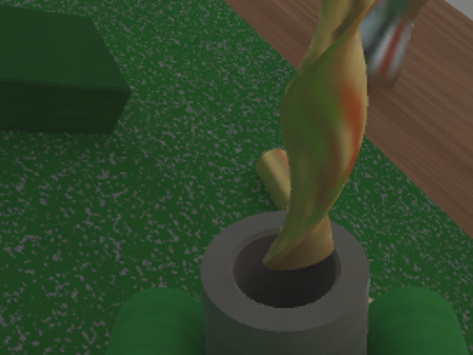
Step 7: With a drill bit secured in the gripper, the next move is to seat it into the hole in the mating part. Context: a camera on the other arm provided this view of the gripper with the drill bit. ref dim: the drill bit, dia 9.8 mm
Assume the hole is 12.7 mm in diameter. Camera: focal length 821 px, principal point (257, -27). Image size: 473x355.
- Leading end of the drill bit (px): (298, 253)
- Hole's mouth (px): (284, 265)
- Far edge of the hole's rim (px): (284, 230)
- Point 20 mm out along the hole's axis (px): (282, 125)
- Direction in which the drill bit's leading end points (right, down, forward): [-0.11, 0.91, 0.39]
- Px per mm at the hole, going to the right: 8.2
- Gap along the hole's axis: 0.002 m
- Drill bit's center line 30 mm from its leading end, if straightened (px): (297, 32)
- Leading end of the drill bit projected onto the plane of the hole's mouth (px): (298, 265)
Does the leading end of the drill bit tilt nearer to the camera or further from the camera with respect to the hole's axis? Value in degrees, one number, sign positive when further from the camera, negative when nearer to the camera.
0
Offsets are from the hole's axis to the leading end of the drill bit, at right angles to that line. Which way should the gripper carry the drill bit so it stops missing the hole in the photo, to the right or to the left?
It should carry it to the left.
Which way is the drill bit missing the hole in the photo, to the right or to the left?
It's missing it to the right.
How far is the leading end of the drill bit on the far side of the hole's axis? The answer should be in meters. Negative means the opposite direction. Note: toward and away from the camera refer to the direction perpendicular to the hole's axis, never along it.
0.000
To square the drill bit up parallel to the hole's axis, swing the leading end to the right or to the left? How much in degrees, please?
Right, 8 deg
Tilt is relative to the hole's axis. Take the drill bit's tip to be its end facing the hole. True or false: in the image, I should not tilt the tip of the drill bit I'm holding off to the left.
True
